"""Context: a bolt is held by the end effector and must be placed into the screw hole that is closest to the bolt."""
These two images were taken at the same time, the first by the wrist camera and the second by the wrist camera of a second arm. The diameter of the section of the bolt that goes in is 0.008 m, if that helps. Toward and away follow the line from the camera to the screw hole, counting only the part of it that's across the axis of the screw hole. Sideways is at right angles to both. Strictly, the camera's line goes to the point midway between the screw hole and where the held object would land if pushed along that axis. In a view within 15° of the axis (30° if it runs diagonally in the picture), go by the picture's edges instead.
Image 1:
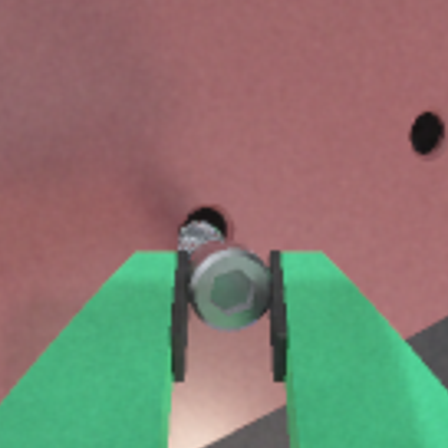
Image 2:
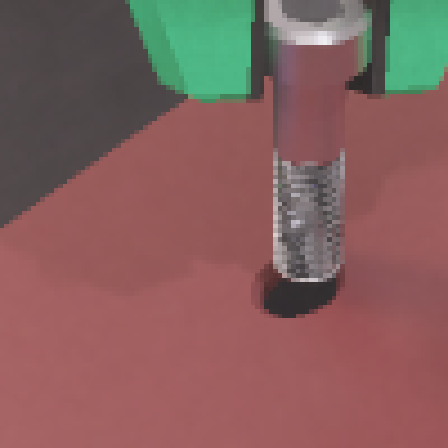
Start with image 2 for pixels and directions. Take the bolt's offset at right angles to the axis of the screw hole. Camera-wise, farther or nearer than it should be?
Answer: Farther
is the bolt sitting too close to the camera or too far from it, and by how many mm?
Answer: too far from the camera, 2 mm
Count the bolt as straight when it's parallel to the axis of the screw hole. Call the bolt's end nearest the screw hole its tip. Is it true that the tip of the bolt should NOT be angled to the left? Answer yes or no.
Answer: yes
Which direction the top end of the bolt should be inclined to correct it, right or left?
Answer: It should be inclined to the left.
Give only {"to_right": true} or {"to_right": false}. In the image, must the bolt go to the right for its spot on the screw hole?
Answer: {"to_right": false}
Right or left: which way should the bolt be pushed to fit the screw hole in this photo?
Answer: It should be pushed to the left.
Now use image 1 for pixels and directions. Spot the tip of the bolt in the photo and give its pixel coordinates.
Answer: (198, 242)
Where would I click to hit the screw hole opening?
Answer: (206, 233)
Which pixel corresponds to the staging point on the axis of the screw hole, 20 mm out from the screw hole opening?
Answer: (254, 265)
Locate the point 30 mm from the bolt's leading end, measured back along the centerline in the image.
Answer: (229, 287)
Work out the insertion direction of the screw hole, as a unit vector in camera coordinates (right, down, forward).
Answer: [-0.41, -0.28, 0.87]
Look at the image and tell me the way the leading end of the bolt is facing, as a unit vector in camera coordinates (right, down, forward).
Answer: [-0.18, -0.24, 0.95]
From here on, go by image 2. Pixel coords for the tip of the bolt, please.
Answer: (307, 263)
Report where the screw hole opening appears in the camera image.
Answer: (297, 283)
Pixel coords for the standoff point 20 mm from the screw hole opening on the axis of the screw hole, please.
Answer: (253, 142)
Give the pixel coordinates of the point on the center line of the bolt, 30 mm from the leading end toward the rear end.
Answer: (311, 32)
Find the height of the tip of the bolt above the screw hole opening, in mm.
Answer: 1 mm
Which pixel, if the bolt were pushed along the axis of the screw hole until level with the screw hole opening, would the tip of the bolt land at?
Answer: (309, 270)
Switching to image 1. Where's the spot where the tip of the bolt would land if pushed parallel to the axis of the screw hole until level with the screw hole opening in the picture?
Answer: (196, 240)
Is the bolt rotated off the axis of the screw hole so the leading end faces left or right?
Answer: Right
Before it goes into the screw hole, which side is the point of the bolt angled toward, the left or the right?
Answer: It's angled toward the right.
